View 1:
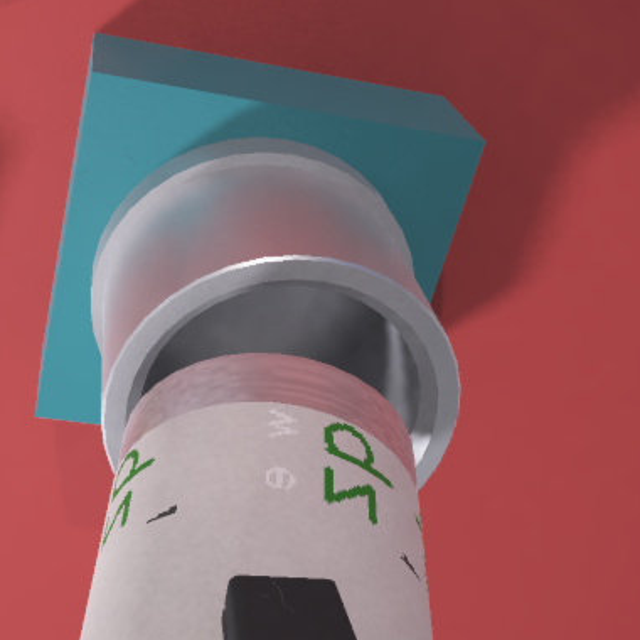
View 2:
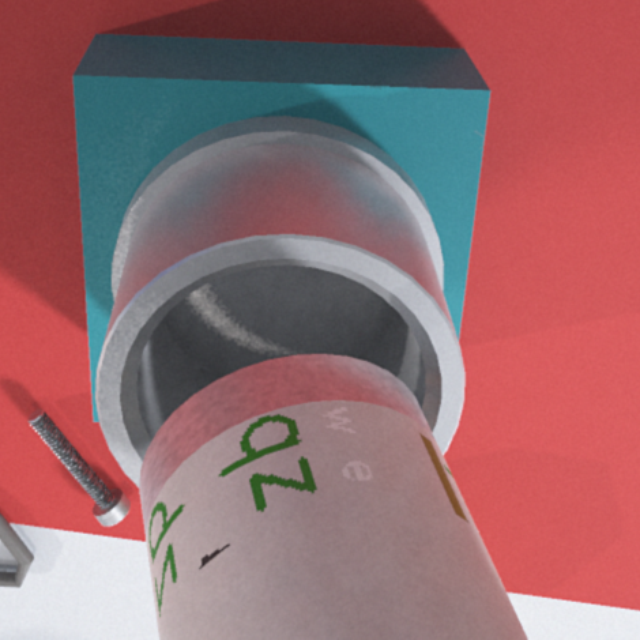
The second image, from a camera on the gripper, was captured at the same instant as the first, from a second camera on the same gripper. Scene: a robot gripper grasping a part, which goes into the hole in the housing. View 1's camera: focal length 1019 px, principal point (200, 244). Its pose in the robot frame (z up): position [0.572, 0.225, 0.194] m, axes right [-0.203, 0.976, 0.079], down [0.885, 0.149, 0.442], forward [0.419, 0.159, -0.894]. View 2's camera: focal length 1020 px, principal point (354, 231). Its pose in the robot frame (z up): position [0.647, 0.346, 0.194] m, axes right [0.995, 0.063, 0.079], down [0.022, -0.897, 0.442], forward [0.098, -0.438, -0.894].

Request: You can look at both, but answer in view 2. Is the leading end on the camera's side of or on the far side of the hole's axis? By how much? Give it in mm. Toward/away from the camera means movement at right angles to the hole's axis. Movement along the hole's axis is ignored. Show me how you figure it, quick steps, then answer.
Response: View 2: leading end at (284, 455), hole at (283, 400)
View 1: leading end at (267, 450), hole at (283, 418)
Let g be the gap along the axis, d the offset away from view 2's camera, and s the offset to the right in view 2
s ≈ -0.1 mm
In view 2 it looks 7.2 mm out along the axis: 0.58 g + 0.81 d = 7.2
In view 1 it looks 3.5 mm out along the axis: 0.6 g - 0.3 d + 0.74 s = 3.5
Solving: g = 7.7 mm, d = 3.4 mm
Answer: Far side, 3.4 mm

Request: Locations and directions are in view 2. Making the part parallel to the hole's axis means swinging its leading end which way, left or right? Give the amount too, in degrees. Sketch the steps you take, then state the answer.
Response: Leading end at (284, 455)
20 mm back along its center line: (320, 579)
If it were straight, that would be at (287, 566)
The difference has a component of 33.5 px right
At about 8.64 px/mm, that's 33.5 / 8.64 = 3.9 mm
Its tail end leans asin(3.9 / 20) = 11° that way, so its leading end points left
Answer: Right, 11°

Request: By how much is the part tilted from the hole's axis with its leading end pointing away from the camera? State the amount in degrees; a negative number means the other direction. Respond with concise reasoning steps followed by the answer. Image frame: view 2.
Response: Leading end at (284, 455)
20 mm back along its center line: (320, 579)
If it were straight, that would be at (287, 566)
The difference has a component of 18.7 px away from the camera
At about 6.46 px/mm, that's 18.7 / 6.46 = 2.9 mm
Its tail end leans asin(2.9 / 20) = 8° that way, so its leading end points towards the camera
Answer: -8
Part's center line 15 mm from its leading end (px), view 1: (261, 543)
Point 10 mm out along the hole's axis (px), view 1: (294, 464)
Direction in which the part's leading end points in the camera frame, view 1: [0.10, -0.59, 0.80]
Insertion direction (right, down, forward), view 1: [-0.08, -0.44, 0.89]
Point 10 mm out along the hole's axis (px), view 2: (284, 446)
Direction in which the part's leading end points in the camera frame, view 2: [-0.27, -0.55, 0.79]
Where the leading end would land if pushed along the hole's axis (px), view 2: (283, 420)
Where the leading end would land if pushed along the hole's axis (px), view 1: (259, 416)

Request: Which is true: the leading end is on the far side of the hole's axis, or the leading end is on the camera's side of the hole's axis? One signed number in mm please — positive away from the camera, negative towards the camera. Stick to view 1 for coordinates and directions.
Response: -1.3

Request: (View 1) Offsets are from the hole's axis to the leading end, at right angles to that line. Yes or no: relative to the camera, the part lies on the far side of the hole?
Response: No
